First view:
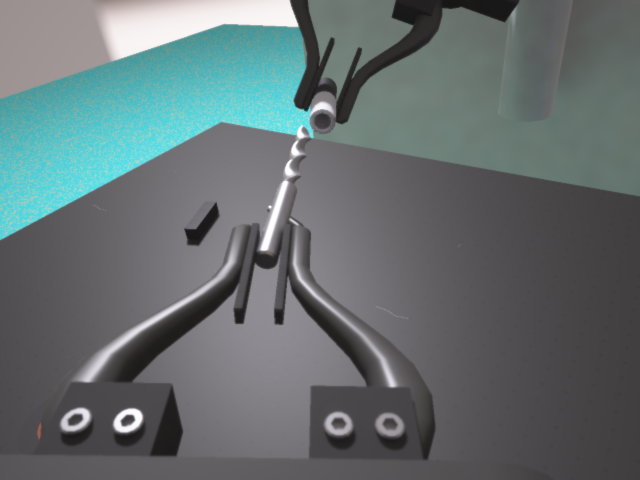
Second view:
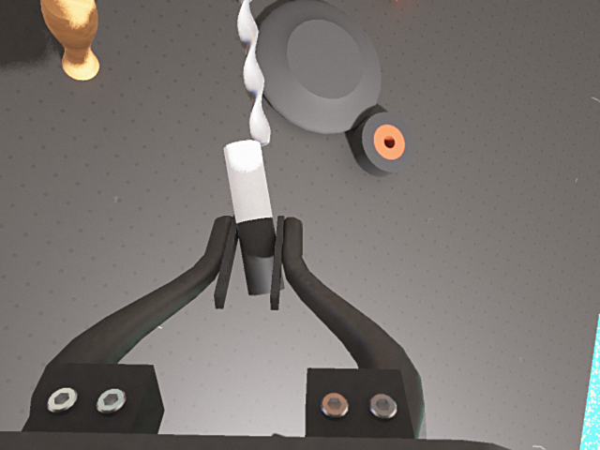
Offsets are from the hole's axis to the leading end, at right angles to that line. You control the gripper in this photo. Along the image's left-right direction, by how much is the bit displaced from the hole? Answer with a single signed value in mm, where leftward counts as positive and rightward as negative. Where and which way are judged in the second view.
-5.8 mm

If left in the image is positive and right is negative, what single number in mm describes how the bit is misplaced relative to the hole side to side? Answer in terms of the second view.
-5.8 mm

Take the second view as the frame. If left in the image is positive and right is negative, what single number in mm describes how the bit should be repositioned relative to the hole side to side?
+5.8 mm

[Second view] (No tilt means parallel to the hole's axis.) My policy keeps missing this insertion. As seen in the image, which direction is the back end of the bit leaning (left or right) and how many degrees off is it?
Right, 3.0 degrees

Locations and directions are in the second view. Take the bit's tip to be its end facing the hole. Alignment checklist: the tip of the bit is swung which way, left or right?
left

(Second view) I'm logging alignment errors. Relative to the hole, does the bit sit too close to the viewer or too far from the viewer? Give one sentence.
It sits too far from the viewer.

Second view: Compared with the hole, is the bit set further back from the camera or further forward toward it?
Further back

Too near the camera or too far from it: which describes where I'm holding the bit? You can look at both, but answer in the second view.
Too far from it.
